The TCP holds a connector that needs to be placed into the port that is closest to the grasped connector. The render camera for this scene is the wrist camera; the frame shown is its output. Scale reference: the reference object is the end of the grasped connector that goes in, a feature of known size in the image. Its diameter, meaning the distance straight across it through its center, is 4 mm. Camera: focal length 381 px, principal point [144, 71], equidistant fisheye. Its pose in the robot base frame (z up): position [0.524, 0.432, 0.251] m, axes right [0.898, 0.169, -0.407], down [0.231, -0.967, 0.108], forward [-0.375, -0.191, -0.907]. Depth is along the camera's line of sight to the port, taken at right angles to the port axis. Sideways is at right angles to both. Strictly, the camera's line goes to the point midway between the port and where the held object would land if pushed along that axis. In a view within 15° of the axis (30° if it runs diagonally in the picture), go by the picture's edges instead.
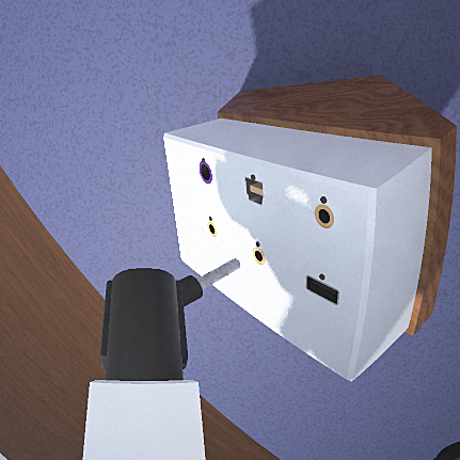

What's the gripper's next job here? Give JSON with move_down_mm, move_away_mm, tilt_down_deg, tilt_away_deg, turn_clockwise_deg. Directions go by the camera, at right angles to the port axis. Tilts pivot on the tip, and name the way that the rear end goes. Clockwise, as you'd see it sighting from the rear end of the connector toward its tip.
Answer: {"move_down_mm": 1.1, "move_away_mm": 1.9, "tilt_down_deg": -4, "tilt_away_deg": 6, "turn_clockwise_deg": 0}

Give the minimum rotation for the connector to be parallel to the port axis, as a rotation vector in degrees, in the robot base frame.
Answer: [3, -7, 0]

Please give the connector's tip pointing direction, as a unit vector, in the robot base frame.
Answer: [0.54, 0.19, -0.82]
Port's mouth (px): [258, 255]
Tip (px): [237, 262]
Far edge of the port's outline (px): [255, 257]
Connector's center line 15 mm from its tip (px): [202, 282]
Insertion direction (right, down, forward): [0.91, -0.16, 0.39]
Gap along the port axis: 9.5 mm
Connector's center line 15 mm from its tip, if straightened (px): [198, 280]
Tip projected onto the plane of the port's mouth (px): [259, 251]
